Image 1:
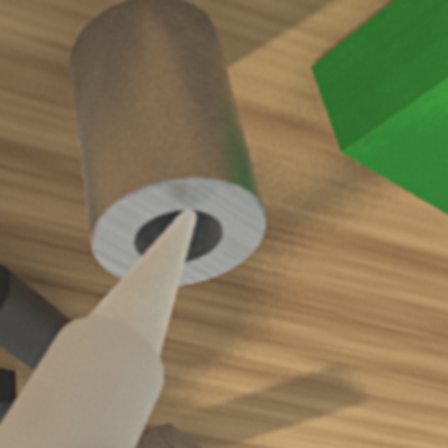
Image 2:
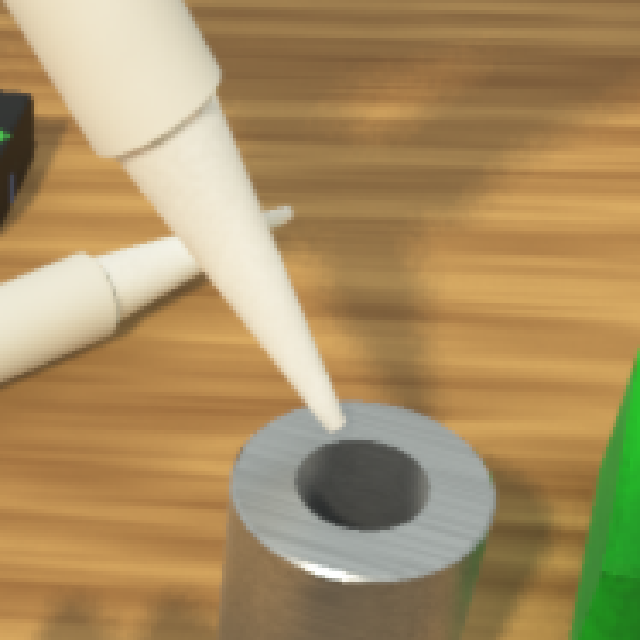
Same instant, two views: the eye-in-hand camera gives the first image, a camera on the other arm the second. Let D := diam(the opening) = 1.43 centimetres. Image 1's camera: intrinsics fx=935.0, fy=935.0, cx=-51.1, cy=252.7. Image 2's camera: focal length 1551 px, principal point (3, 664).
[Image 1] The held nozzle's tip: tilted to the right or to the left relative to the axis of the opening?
Right

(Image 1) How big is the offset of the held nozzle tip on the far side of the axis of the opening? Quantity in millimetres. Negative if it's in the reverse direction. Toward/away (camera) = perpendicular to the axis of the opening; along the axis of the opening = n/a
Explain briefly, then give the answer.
Image 1: tip at (188, 215), opening at (178, 238)
Image 2: tip at (335, 424), opening at (362, 484)
Let g be the gap along the axis, d the offset away from image 1's camera, and s the offset to the right in image 1
s ≈ 2.3 mm
In image 1 it looks -3.1 mm out along the axis: 0.8 g + 0.6 d - 0.01 s = -3.1
In image 2 it looks 6.0 mm out along the axis: 0.74 g - 0.47 d + 0.48 s = 6.0
Solving: g = 1.8 mm, d = -7.6 mm
So: -7.6

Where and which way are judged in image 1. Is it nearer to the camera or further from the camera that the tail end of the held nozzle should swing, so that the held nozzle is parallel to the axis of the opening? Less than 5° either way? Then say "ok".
Further
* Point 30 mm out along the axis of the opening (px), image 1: (209, 402)
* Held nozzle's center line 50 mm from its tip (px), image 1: (79, 415)
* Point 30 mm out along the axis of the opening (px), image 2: (403, 244)
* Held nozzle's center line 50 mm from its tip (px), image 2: (104, 20)
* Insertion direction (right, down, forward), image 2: [0.05, 0.65, 0.76]
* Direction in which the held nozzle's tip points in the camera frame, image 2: [0.54, 0.68, 0.49]
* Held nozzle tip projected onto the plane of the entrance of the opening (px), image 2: (334, 437)
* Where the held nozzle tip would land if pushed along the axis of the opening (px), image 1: (187, 206)

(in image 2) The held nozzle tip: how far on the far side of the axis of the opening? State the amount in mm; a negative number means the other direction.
6.9

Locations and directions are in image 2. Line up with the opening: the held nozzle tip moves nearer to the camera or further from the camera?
Nearer
